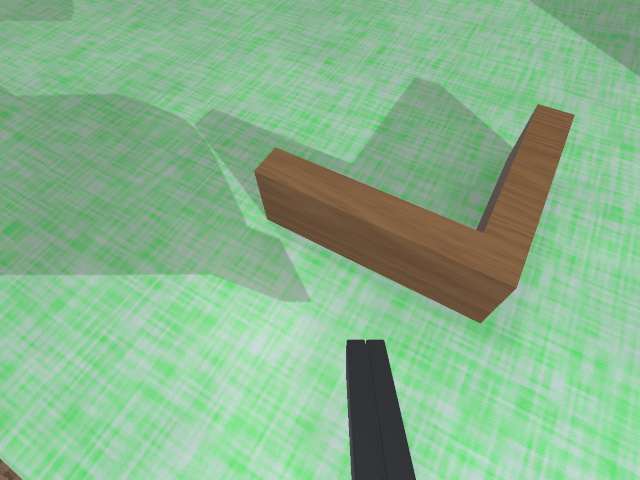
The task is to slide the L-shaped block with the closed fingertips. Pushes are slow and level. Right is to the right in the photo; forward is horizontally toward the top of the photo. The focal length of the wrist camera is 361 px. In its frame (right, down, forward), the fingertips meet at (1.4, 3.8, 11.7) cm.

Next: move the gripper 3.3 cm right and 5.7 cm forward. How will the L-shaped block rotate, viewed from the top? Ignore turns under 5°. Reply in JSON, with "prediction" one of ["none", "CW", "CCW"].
{"prediction": "none"}
